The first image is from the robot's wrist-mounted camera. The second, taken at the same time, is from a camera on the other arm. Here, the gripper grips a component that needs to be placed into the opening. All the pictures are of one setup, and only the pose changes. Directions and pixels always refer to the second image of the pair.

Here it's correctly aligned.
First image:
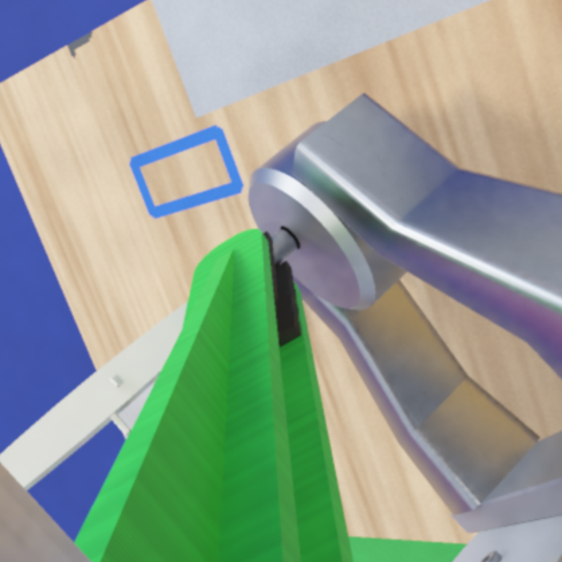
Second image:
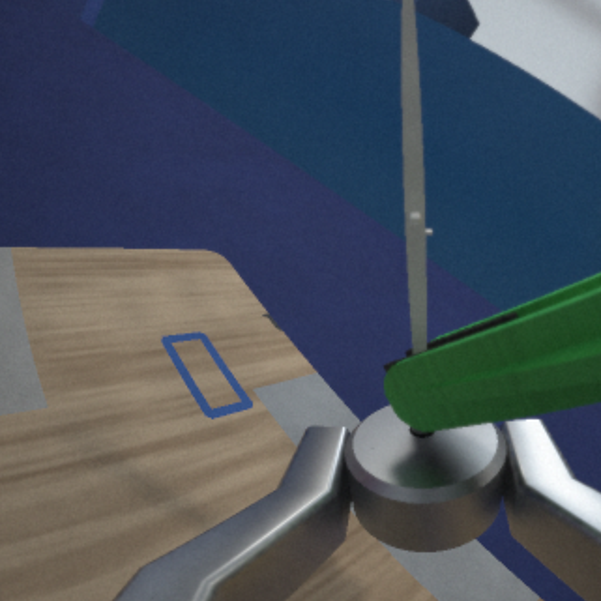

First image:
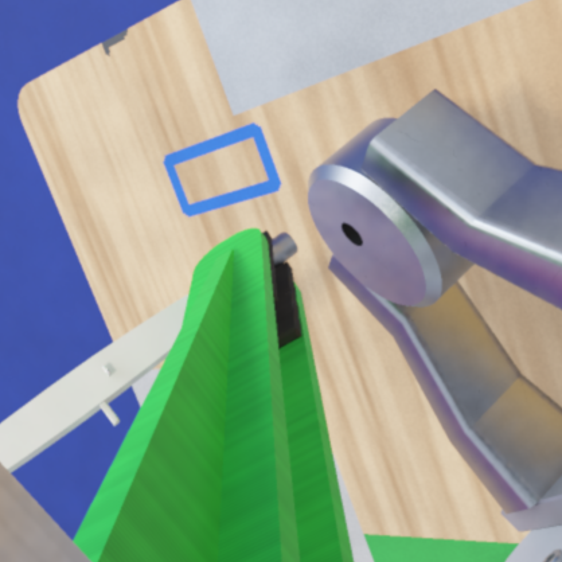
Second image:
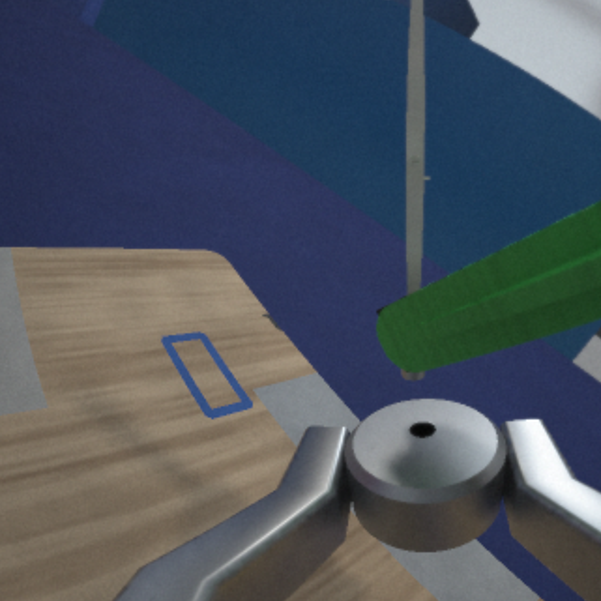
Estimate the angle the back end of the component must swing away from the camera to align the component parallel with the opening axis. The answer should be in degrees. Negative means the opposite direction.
-4
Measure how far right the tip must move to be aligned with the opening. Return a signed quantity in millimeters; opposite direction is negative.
1
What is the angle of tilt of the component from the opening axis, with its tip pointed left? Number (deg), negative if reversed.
3
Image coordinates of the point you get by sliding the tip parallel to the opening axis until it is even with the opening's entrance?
(414, 410)

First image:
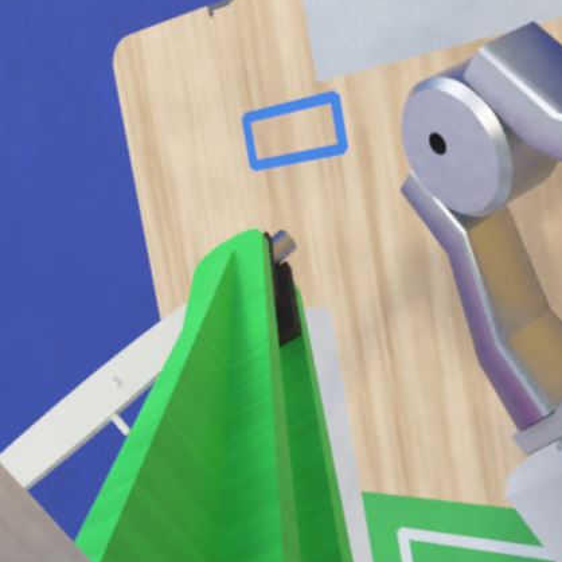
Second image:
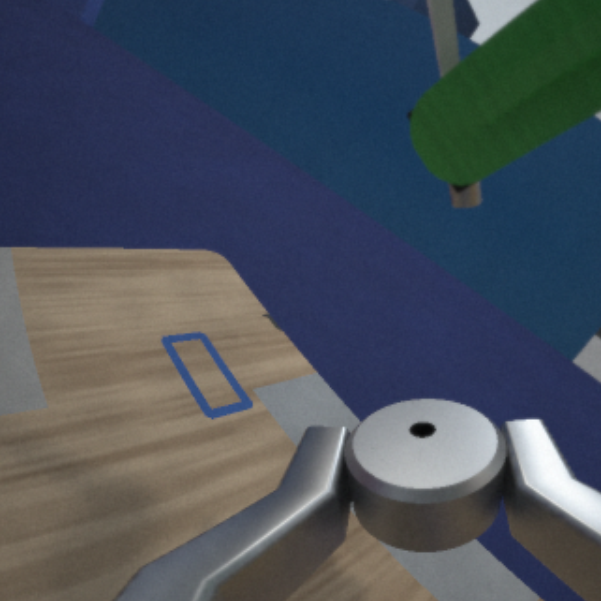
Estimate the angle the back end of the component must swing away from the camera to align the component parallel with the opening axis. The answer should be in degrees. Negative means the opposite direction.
10
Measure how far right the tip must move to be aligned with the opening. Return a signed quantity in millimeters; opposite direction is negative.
-8
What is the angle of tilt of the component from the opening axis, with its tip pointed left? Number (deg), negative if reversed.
-6
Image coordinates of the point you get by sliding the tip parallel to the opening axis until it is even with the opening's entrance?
(464, 445)

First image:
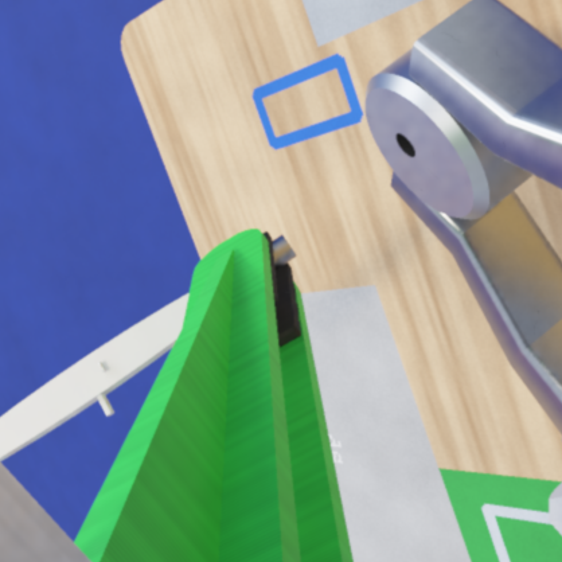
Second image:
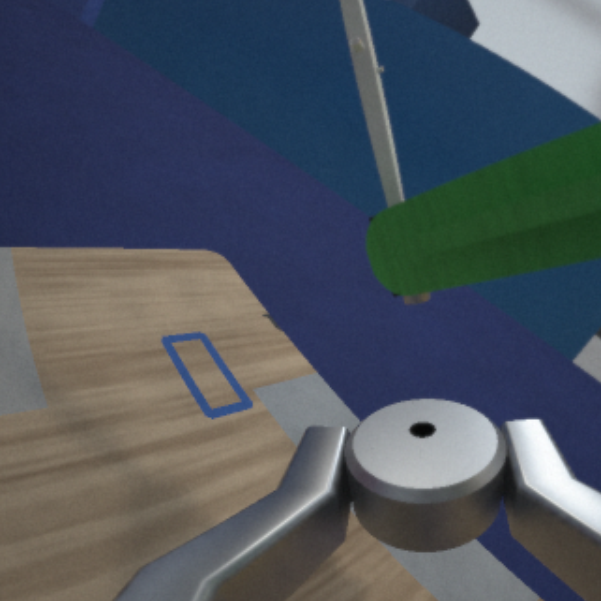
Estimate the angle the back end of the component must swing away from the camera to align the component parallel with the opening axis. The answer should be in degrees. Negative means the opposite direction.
-8
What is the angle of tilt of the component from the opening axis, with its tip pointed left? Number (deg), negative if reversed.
-10
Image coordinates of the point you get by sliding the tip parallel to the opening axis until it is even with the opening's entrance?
(422, 434)
